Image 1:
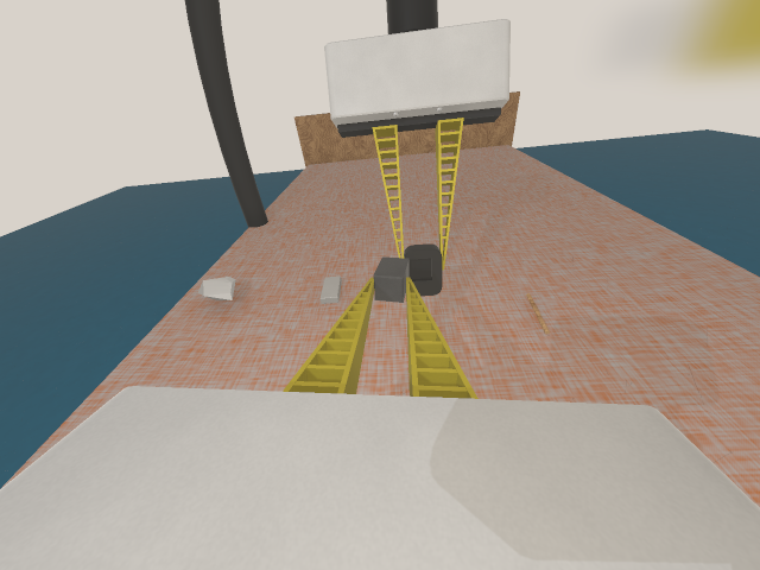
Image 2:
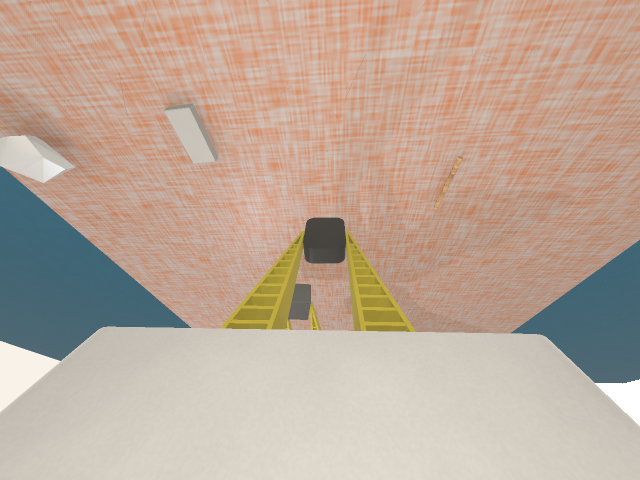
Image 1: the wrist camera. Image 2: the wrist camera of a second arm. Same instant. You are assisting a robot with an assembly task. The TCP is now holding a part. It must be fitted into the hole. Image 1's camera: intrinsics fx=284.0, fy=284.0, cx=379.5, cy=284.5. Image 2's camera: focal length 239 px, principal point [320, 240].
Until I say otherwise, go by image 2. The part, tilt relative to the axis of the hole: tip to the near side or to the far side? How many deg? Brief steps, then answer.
Tip at [299, 292]
30 mm back along its center line: [297, 310]
If it were straight, that would be at [302, 313]
The difference has a component of 3.3 px to the far side
At about 0.85 px/mm, that's 3.3 / 0.85 = 3.9 mm
Its rear end leans asin(3.9 / 30) = 7° that way, so its tip points to the near side
So: near side, 7°

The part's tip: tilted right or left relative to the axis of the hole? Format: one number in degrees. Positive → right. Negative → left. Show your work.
Tip at [299, 292]
30 mm back along its center line: [297, 310]
If it were straight, that would be at [302, 313]
The difference has a component of 4.4 px left
At about 1.04 px/mm, that's 4.4 / 1.04 = 4.2 mm
Its rear end leans asin(4.2 / 30) = 8° that way, so its tip points right
So: 8

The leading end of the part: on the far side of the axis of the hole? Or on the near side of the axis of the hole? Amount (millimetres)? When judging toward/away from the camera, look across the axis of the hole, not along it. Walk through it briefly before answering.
Image 2: tip at [299, 292], hole at [322, 249]
Image 1: tip at [395, 269], hole at [420, 270]
Let g be the gap along the axis, d the offset away from image 2's camera, and s the offset to the right in image 2
s ≈ -22.3 mm
In image 2 it looks 37.3 mm out along the axis: 0.79 g - 0.62 d - 0.04 s = 37.3
In image 1 it looks -4.1 mm out along the axis: 0.36 g + 0.9 d + 0.24 s = -4.1
Solving: g = 35.9 mm, d = -13.0 mm
So: near side, 13.0 mm

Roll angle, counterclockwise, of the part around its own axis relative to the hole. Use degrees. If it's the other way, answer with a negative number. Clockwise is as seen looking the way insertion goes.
-4
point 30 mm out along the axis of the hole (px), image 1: [423, 283]
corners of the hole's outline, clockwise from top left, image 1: [408, 259], [432, 258], [432, 280], [409, 281]
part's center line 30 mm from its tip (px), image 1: [388, 289]
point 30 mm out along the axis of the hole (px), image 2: [323, 275]
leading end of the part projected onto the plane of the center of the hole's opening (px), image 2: [296, 261]
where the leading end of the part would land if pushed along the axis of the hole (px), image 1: [396, 254]

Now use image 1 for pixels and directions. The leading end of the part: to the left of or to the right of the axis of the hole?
left

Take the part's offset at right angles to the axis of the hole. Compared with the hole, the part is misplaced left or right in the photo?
Left

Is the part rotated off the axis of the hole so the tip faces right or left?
right

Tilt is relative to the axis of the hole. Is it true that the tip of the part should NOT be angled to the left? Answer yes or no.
no
